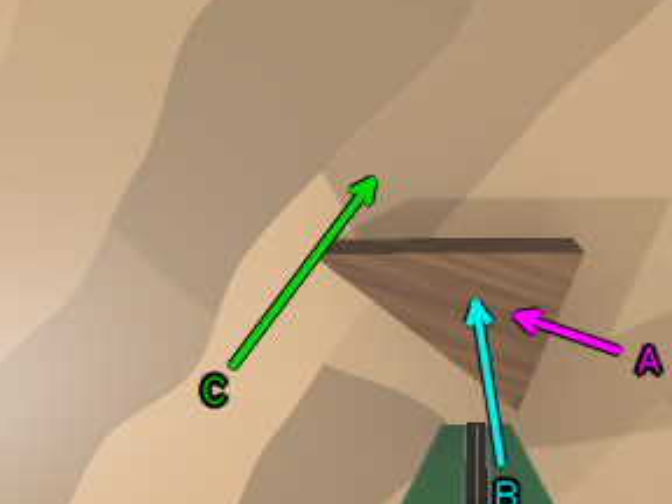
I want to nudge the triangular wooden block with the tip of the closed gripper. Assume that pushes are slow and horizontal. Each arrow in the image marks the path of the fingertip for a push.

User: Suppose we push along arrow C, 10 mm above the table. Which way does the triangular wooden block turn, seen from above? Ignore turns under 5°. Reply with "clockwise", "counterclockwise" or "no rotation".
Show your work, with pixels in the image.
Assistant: The push goes from [232, 365] to [371, 181].
In the image, it goes mostly up.
The center of mass is at [473, 298].
The push's line passes left of the center of mass.
Pushing up, left of the center of mass, turns it clockwise.
Answer: clockwise
